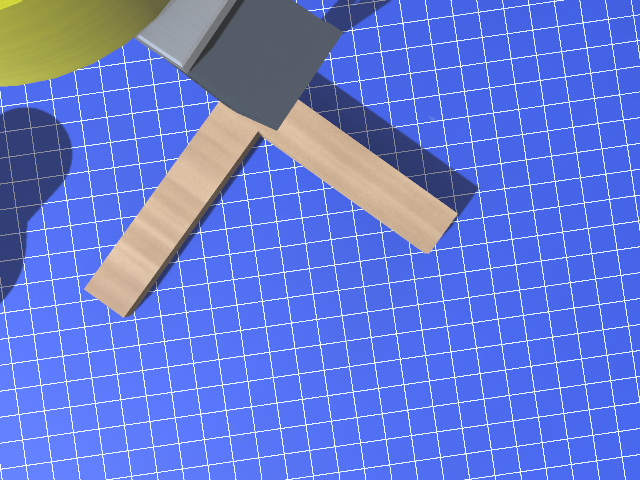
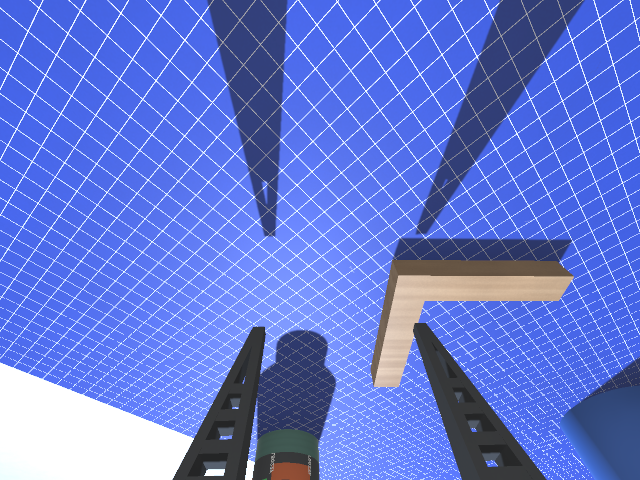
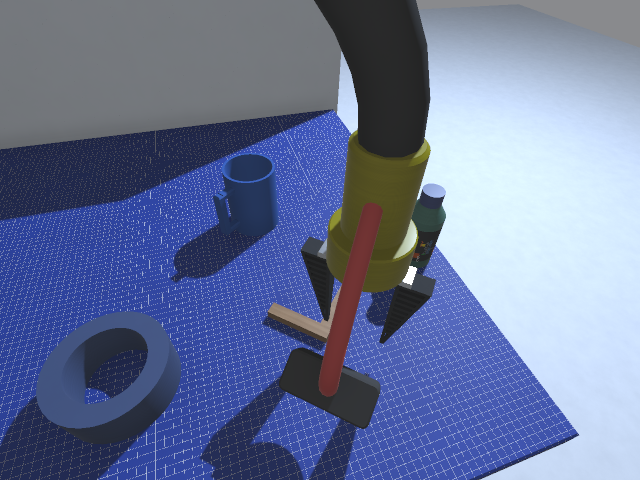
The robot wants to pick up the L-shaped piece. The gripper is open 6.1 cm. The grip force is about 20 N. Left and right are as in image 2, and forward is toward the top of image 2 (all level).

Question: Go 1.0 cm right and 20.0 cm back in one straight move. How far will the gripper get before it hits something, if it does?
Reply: About 13.9 cm
